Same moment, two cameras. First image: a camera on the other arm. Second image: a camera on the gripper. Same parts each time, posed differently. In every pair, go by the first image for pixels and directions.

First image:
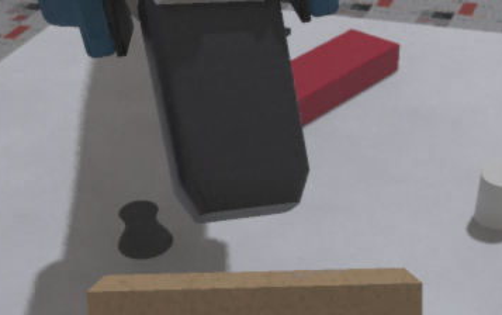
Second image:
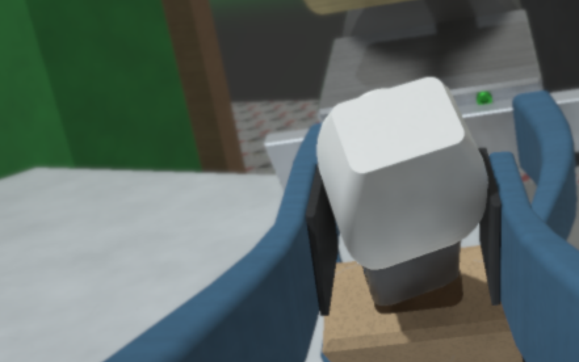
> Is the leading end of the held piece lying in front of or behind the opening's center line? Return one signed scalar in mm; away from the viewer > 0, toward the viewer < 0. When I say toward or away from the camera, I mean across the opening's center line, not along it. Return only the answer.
1.6
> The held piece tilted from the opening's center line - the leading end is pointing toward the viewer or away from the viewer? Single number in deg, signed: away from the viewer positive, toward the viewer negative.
-5
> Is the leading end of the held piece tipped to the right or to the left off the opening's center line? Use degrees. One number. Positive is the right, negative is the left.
9
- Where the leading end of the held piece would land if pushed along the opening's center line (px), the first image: (249, 272)

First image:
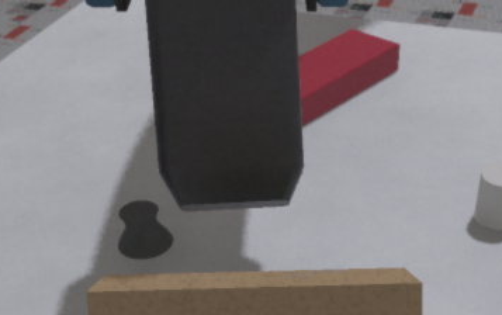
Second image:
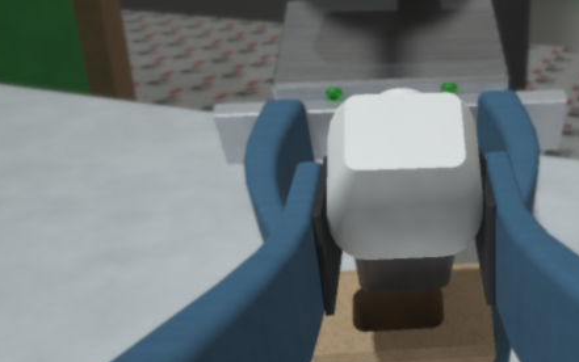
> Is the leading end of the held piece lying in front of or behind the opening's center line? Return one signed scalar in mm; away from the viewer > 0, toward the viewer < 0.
-3.5
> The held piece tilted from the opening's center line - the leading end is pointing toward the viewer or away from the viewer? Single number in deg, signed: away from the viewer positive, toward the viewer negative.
-2
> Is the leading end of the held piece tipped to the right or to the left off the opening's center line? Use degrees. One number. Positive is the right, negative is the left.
2
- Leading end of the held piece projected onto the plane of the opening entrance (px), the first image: (237, 272)

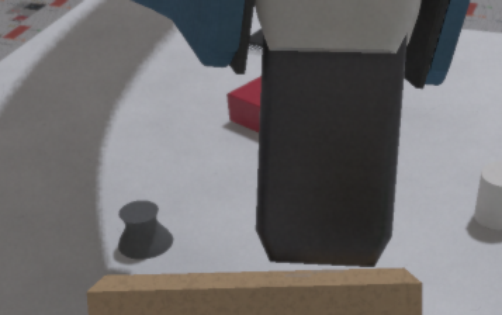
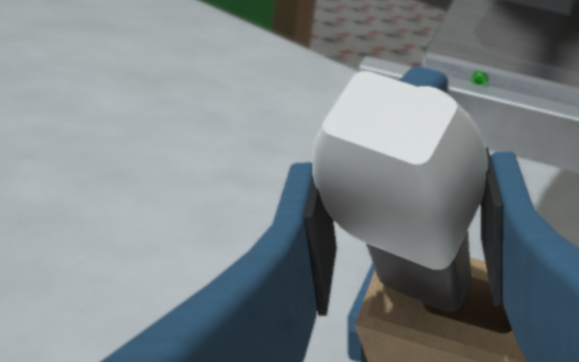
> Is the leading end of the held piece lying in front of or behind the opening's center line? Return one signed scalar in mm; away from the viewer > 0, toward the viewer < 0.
0.2
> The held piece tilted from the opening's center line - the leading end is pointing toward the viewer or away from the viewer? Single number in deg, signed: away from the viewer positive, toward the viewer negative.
1
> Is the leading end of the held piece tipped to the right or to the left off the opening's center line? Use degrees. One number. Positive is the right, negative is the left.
-4
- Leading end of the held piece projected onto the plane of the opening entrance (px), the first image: (322, 270)
